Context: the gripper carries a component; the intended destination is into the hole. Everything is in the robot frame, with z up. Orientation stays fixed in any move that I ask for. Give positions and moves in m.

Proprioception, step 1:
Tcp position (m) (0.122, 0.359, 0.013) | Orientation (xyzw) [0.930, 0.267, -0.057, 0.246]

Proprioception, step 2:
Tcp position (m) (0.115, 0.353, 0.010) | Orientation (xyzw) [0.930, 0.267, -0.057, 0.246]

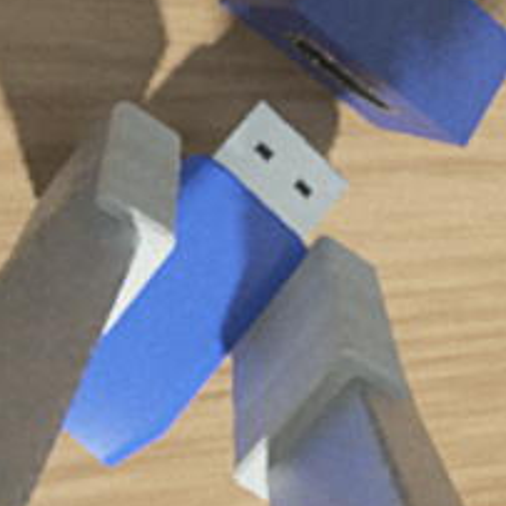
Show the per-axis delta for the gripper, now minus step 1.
(-0.007, -0.006, -0.003)
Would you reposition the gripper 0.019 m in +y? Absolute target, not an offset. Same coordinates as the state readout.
(0.115, 0.372, 0.010)
